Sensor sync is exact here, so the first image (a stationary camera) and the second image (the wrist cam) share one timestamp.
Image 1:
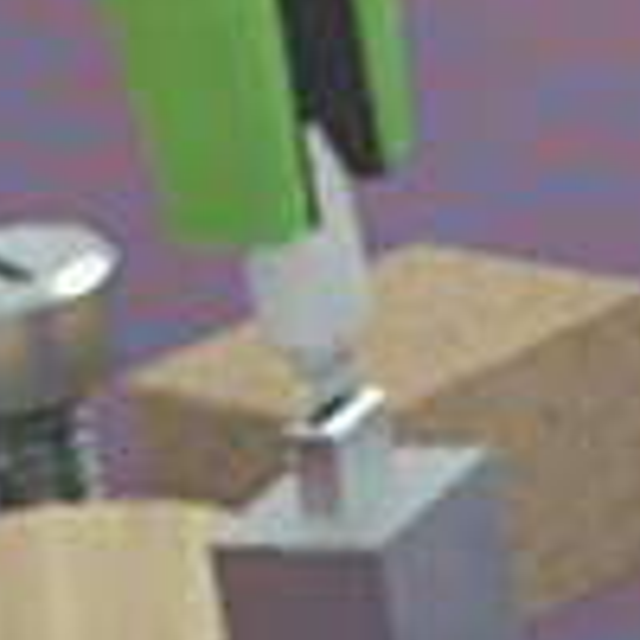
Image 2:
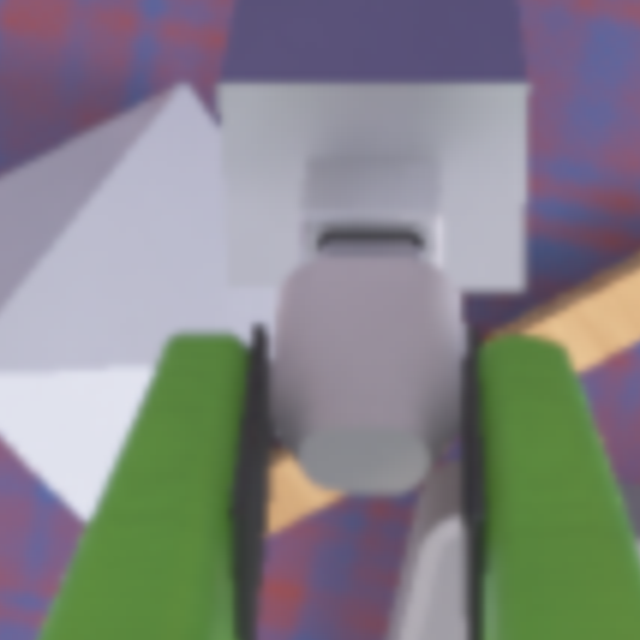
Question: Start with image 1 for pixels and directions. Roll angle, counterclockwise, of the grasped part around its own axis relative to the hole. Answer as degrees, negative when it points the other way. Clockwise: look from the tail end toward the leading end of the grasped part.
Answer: 0
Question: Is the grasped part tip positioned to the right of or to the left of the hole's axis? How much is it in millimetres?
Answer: 0 mm
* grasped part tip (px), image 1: [330, 395]
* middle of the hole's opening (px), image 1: [332, 408]
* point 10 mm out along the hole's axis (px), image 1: [314, 315]
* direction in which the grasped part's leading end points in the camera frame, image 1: [0.16, 0.94, 0.29]
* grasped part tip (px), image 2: [370, 254]
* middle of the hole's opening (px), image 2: [370, 245]
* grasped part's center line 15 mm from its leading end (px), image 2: [366, 359]
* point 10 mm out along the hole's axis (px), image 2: [368, 311]
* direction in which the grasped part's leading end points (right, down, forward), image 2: [0.11, -0.43, 0.90]
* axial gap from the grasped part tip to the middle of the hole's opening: 1 mm
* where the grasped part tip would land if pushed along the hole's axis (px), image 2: [370, 245]
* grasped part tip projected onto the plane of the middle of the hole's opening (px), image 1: [332, 408]
